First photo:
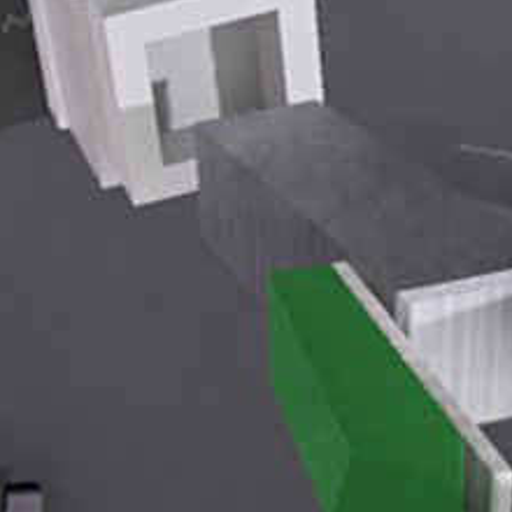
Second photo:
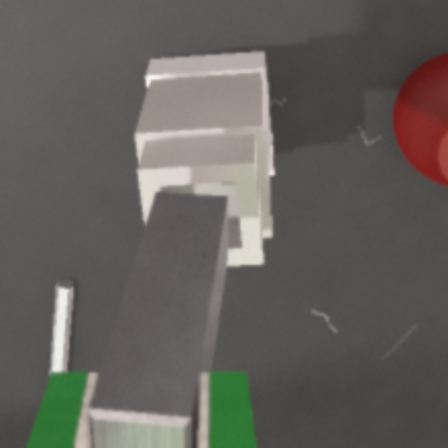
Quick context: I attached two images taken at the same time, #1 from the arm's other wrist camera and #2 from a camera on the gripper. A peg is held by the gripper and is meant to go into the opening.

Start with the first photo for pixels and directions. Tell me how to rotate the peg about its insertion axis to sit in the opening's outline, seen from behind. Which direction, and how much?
Counterclockwise, 5 degrees
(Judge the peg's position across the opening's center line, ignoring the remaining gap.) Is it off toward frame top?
No
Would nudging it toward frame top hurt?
No
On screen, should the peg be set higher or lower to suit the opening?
higher
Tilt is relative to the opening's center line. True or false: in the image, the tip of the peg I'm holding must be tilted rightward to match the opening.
True
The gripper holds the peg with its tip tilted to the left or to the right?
The tip is tilted to the left.
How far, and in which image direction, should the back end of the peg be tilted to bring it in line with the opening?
4° to the left
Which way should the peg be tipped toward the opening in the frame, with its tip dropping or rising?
rising
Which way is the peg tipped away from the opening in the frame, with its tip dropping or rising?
dropping
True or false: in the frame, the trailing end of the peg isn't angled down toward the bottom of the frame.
True
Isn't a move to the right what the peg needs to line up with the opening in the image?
No
